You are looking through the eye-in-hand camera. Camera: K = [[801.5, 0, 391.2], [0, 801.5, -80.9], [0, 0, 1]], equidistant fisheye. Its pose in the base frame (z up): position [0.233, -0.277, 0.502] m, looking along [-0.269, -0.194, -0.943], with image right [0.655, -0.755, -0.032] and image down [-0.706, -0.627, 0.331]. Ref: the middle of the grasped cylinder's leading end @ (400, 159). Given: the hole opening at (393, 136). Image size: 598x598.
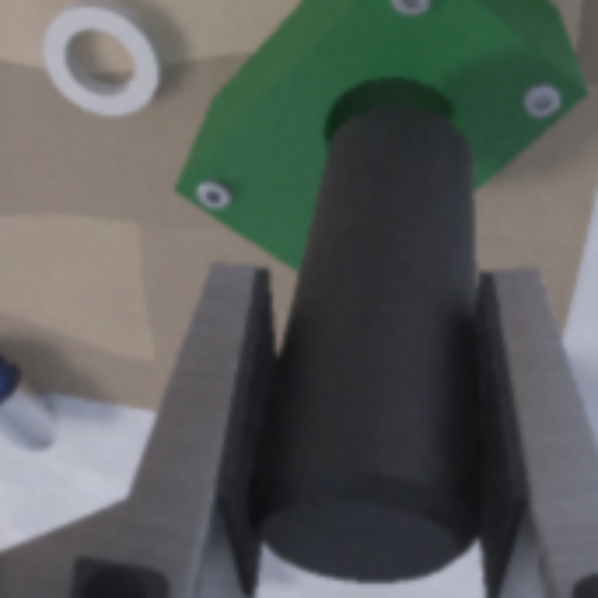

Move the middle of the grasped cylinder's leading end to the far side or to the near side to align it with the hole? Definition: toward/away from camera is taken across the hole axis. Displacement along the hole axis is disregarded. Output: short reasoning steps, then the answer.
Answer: Tip at (400, 159), hole at (393, 136)
Gap along the axis ≈ 8.8 mm
Pushed straight in, it lands at (401, 127)
Its miss has a component of 9.3 px to the near side
Scale that way ≈ 5.08 px/mm
Offset = 9.3 / 5.08 = 1.8 mm
So: far side
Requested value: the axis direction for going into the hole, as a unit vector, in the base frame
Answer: [0.00, 0.00, -1.00]
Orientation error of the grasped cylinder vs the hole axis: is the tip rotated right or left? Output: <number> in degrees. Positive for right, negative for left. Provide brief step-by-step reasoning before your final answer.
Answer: Tip at (400, 159)
50 mm back along its center line: (371, 433)
If it were straight, that would be at (389, 437)
The difference has a component of 17.7 px left
At about 9.87 px/mm, that's 17.7 / 9.87 = 1.8 mm
Its back end leans asin(1.8 / 50) = 2° that way, so its tip points right
So: 2
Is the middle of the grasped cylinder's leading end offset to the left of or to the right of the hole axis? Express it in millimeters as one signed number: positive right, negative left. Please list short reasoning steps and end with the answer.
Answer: Tip at (400, 159), hole at (393, 136)
Gap along the axis ≈ 8.8 mm
Pushed straight in, it lands at (401, 127)
Its miss has a component of 8.0 px right
Scale that way ≈ 6.24 px/mm
Offset = 8.0 / 6.24 = 1.3 mm
So: 1.3
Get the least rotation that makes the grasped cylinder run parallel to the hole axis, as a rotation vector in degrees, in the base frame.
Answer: [2, 1, 0]
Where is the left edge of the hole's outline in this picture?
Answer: (323, 132)
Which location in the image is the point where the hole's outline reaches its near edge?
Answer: (395, 76)
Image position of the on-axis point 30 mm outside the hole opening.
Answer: (386, 264)
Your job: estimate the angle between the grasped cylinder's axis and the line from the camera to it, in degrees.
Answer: 36°
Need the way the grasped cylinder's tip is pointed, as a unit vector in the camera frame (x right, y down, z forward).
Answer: [0.07, -0.32, 0.95]
